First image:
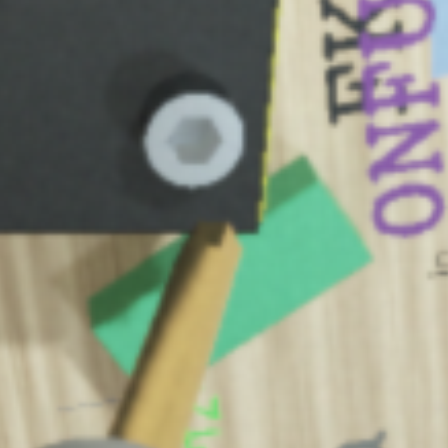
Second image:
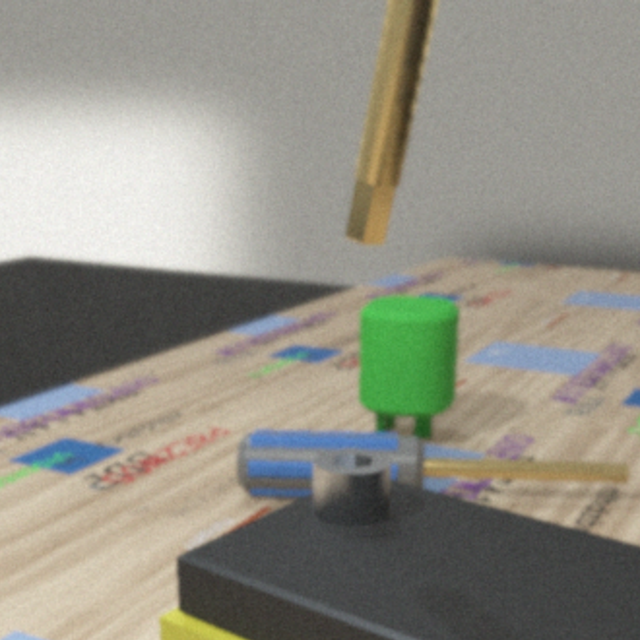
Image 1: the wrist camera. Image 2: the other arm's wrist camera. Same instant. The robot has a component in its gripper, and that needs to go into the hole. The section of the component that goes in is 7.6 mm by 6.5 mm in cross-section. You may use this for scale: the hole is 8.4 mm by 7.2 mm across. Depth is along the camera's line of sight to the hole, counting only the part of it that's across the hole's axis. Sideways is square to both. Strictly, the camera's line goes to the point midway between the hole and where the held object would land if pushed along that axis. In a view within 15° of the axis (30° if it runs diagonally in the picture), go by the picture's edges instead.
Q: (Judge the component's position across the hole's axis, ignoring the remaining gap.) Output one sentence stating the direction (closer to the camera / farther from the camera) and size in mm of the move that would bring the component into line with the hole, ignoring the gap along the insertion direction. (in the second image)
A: Move it 2 mm farther from the camera.
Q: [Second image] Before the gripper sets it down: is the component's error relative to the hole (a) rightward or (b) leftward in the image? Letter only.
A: a
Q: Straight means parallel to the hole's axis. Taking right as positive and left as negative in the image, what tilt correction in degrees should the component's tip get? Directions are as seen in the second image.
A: 10°
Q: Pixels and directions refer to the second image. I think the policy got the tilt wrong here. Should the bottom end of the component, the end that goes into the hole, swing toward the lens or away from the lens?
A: toward
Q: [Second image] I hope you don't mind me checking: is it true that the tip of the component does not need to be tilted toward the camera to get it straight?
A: No
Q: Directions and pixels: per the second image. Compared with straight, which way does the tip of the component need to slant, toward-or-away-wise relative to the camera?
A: Toward the camera
